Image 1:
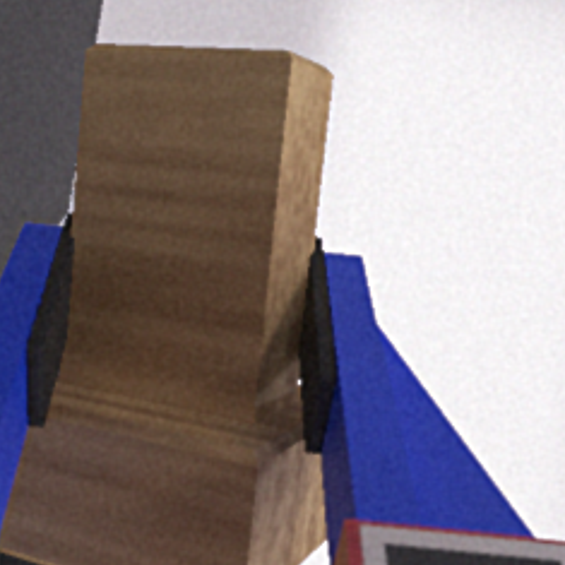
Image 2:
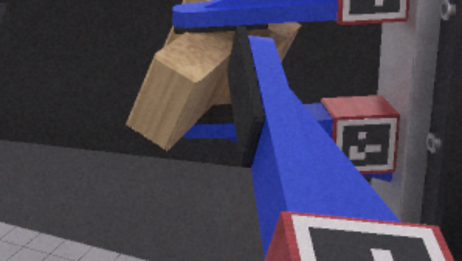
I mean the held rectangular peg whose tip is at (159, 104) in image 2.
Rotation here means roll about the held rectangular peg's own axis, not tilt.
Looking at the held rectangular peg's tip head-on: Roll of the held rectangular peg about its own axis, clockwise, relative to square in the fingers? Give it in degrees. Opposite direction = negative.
25

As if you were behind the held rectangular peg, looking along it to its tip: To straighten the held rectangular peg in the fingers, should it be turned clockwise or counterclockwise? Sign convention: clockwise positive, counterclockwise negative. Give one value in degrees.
25

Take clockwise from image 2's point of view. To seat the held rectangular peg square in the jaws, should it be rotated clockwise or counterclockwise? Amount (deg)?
counterclockwise, 25°
